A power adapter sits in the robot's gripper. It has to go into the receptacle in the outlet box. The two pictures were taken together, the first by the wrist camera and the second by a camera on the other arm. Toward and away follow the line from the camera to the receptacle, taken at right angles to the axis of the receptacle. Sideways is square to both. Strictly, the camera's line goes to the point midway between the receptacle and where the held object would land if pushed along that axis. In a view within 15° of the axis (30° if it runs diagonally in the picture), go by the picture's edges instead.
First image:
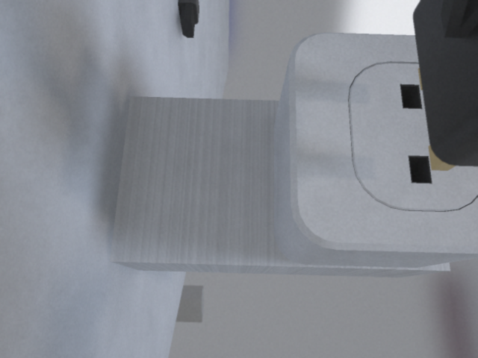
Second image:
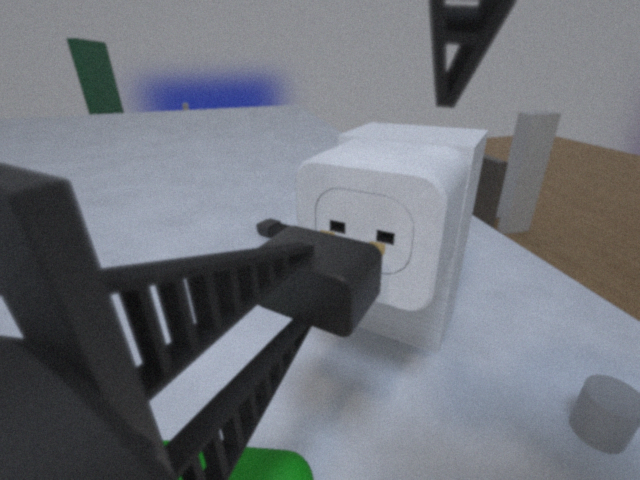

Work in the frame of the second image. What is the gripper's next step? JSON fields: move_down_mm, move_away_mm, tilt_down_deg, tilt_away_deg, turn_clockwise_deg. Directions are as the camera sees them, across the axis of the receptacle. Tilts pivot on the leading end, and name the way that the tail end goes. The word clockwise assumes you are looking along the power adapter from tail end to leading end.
{"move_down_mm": -0.2, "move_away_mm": 0.2, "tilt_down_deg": 0, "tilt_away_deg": 0, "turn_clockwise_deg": 0}
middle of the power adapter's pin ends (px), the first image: (431, 118)
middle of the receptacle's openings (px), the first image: (415, 131)
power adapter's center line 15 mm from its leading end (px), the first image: (465, 87)
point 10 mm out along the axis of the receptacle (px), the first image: (433, 115)
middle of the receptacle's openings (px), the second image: (360, 231)
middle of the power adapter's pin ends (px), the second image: (352, 240)
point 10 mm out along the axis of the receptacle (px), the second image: (350, 241)
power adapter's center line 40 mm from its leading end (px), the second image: (298, 292)
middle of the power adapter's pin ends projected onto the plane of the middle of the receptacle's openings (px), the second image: (361, 232)
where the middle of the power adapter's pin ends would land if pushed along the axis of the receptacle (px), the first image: (415, 132)
